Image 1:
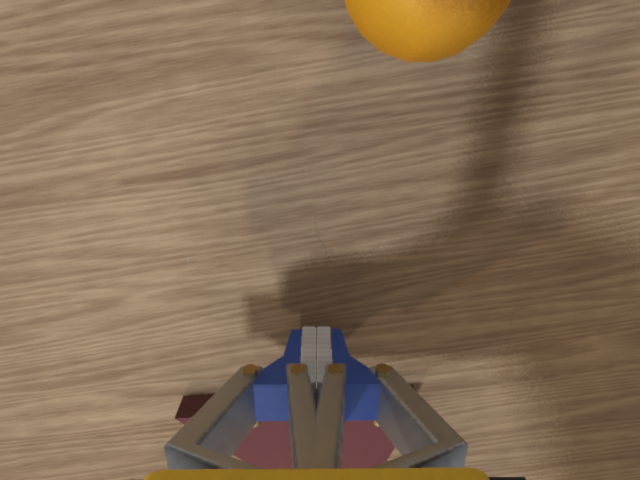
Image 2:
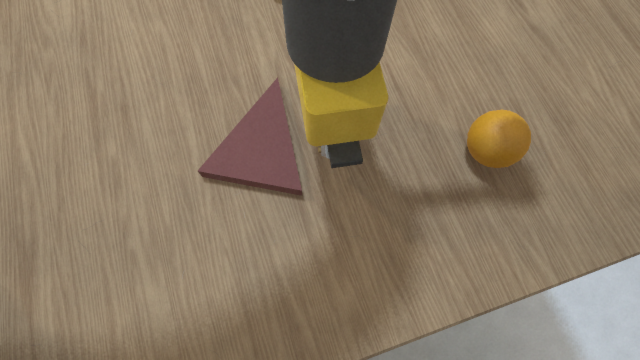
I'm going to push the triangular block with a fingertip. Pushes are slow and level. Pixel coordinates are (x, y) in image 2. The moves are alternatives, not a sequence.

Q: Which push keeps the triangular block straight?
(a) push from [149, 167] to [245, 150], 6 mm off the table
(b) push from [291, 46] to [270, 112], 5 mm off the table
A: (b)

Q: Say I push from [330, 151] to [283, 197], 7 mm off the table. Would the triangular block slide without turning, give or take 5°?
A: No

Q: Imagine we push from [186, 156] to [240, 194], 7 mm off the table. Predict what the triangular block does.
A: It slides, and turns counterclockwise by about 45° (seen from above).

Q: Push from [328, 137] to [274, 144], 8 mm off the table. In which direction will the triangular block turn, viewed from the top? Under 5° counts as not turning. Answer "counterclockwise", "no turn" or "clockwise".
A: no turn

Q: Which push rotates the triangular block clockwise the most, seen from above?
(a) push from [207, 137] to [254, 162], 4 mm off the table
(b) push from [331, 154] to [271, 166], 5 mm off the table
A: (b)
